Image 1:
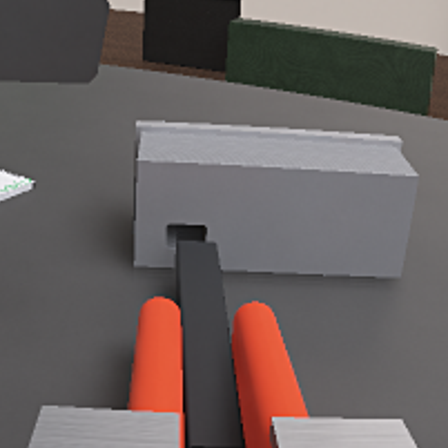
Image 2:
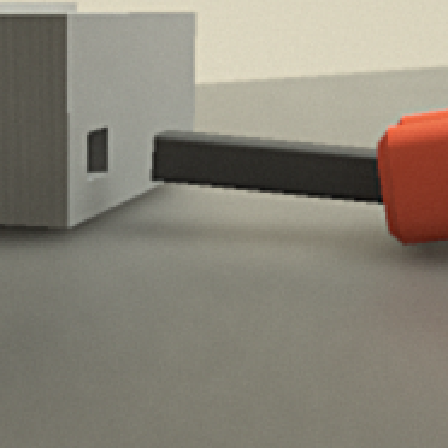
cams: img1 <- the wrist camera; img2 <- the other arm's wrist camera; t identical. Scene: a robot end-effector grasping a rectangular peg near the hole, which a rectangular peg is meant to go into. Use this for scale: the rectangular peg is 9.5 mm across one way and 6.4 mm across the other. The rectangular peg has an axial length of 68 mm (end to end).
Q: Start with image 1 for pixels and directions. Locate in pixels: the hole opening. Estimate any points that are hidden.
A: (186, 237)

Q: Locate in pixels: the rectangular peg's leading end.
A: (196, 253)

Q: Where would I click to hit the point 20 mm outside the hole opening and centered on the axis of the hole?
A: (186, 275)

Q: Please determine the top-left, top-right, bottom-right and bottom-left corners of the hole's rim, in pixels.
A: (166, 223), (207, 225), (205, 250), (165, 248)

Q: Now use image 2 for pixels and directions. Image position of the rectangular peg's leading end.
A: (160, 155)

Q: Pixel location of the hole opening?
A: (98, 153)

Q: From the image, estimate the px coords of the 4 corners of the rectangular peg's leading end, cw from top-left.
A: (153, 134), (169, 129), (166, 174), (150, 182)

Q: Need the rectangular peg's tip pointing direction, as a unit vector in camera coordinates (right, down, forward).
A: [-0.96, -0.11, 0.27]

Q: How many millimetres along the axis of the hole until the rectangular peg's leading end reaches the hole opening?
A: 8 mm

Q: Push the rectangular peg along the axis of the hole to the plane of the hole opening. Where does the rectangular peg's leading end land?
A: (102, 152)

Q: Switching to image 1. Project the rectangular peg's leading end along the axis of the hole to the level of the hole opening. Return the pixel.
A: (195, 238)

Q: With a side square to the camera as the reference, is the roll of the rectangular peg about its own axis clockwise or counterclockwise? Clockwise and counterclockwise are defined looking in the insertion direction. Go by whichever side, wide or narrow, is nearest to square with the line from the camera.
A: Clockwise

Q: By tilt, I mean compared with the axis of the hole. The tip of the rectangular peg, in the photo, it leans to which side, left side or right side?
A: left

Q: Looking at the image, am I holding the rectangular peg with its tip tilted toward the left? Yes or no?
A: Yes

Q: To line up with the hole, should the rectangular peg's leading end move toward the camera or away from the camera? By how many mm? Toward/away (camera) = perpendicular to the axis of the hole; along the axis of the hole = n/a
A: 0 mm

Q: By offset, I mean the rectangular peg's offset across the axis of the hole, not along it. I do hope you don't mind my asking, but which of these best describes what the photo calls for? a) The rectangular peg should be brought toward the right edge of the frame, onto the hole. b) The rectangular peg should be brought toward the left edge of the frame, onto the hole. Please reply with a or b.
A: b

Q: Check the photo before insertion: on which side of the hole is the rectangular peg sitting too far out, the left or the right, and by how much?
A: The right, 2 mm

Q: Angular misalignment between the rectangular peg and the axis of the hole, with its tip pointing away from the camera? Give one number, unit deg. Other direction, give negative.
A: -4

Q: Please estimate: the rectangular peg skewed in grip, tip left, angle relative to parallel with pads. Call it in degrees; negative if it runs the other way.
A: 2

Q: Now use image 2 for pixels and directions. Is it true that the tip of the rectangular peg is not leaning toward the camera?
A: No

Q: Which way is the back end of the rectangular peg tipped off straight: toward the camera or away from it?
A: The back end is tipped away from the camera.

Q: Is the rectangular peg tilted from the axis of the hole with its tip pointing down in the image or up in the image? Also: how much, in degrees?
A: 3° up

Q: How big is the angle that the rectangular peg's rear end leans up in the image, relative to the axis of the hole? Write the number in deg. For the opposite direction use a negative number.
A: -3

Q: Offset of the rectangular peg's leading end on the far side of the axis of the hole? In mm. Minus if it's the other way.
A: 2

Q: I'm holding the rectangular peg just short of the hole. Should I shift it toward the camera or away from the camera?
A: I should shift it toward the camera.
